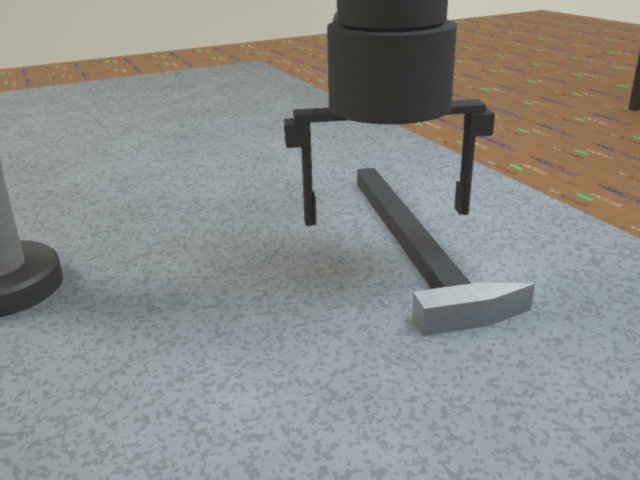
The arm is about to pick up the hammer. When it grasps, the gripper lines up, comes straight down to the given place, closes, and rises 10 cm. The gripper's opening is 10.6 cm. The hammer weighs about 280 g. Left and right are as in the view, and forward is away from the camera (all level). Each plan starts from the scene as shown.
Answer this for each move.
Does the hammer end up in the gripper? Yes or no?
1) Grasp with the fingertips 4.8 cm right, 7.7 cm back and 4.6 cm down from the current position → No
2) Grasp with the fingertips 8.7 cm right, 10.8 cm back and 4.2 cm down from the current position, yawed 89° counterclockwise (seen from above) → No
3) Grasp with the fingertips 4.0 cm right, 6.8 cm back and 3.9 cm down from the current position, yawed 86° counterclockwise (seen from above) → No
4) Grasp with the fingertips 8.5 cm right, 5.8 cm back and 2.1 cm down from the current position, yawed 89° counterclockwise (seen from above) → No
